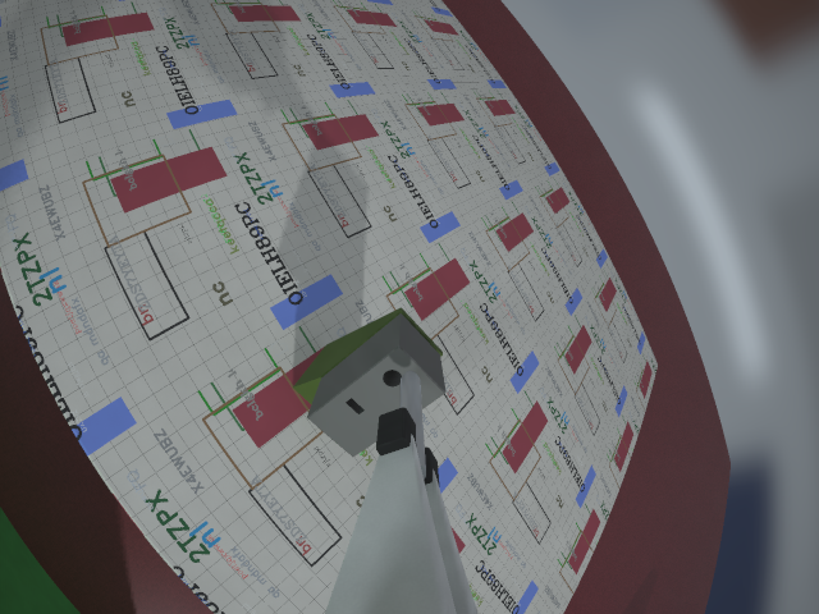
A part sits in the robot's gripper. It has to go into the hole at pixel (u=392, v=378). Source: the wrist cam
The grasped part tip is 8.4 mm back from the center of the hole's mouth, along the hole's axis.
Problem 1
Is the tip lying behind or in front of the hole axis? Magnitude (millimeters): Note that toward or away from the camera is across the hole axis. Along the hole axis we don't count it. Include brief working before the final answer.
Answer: Tip at (410, 376), hole at (392, 378)
Gap along the axis ≈ 8.4 mm
Pushed straight in, it lands at (410, 368)
Its miss has a component of 10.2 px toward the viewer
Scale that way ≈ 1.57 px/mm
Offset = 10.2 / 1.57 = 6.5 mm
=> 6.5 mm in front
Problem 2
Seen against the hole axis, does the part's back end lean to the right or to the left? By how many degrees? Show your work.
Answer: Tip at (410, 376)
30 mm back along its center line: (410, 404)
If it were straight, that would be at (410, 407)
The difference has a component of 0.1 px to the right
At about 2.13 px/mm, that's 0.1 / 2.13 = 0.0 mm
Its back end leans asin(0.0 / 30) = 0° that way
=> 0 degrees
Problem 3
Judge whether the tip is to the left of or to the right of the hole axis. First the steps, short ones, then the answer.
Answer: Tip at (410, 376), hole at (392, 378)
Gap along the axis ≈ 8.4 mm
Pushed straight in, it lands at (410, 368)
Its miss has a component of 17.5 px to the right
Scale that way ≈ 1.8 px/mm
Offset = 17.5 / 1.8 = 9.7 mm
=> right
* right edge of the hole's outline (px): (402, 378)
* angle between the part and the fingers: 5 degrees
